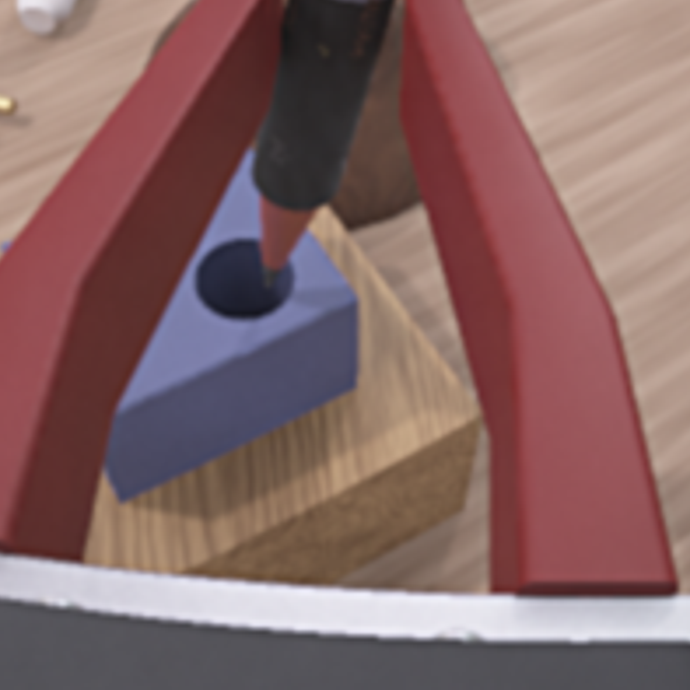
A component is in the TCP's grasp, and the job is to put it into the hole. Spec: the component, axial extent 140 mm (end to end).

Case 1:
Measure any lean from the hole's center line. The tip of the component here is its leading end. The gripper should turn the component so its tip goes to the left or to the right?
So the tip goes to the right.

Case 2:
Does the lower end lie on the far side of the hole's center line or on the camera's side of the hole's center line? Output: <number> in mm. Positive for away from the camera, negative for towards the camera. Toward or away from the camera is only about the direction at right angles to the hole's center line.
-4.5

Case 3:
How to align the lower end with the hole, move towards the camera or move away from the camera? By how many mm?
4.5 mm away

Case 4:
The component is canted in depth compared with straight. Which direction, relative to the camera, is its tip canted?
Away from the camera

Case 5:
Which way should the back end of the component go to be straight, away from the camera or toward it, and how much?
Away from the camera, 3 degrees.

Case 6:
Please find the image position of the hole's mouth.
[244, 278]

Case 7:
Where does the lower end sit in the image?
[268, 283]

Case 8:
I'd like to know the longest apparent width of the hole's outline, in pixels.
101

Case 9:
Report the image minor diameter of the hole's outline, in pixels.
83

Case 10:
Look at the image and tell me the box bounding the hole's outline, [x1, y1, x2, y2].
[194, 238, 294, 320]

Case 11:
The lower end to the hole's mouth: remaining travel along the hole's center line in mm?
4.1 mm

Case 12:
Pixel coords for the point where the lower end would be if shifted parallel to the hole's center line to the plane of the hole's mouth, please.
[269, 294]
